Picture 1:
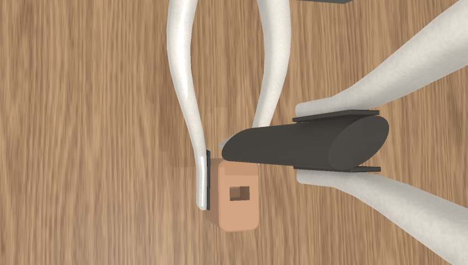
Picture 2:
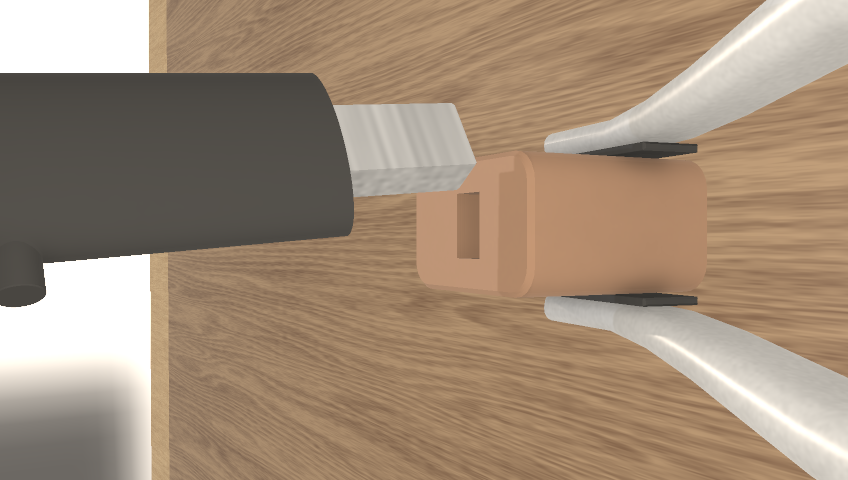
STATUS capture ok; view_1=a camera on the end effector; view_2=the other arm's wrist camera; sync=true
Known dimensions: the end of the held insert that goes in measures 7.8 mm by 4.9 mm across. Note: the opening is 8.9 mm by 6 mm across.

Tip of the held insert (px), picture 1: (229, 144)
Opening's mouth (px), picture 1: (239, 193)
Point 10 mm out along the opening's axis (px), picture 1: (246, 195)
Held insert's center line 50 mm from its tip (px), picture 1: (287, 143)
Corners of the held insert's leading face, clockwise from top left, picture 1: (218, 144), (234, 134), (239, 145), (224, 154)
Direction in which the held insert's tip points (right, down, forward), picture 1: [-0.35, 0.03, 0.93]
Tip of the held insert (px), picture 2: (457, 146)
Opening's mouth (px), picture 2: (467, 225)
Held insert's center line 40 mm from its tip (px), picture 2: (45, 164)
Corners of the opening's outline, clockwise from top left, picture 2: (457, 193), (479, 191), (479, 259), (457, 258)
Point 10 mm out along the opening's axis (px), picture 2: (400, 225)
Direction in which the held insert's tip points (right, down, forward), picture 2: [0.89, -0.09, 0.44]
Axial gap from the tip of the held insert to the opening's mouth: 13 mm
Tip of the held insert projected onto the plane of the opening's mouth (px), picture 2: (559, 152)
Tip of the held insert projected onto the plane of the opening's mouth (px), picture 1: (220, 145)
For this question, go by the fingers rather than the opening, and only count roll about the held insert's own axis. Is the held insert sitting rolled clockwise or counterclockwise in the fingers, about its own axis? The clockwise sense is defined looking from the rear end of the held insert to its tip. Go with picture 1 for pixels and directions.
Counterclockwise
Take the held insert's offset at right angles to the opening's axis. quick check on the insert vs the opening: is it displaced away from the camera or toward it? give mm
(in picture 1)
toward the camera, 11 mm
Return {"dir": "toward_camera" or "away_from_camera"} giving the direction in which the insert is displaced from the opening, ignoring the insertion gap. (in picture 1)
{"dir": "toward_camera"}
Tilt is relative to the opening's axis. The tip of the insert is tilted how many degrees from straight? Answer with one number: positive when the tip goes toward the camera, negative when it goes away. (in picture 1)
+5°
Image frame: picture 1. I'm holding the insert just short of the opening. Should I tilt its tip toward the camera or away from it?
Away from the camera.
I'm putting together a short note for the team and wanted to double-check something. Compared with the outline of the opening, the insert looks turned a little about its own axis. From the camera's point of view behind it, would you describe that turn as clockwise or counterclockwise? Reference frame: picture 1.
Counterclockwise
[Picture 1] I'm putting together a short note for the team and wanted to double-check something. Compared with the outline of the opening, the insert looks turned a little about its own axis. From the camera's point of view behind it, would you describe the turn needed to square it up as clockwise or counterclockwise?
Clockwise
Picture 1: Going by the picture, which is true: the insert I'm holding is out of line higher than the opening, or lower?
higher
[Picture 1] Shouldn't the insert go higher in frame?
No
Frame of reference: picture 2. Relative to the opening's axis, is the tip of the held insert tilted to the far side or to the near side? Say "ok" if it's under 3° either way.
ok
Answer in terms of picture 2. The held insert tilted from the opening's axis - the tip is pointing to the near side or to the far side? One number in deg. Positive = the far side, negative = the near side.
0
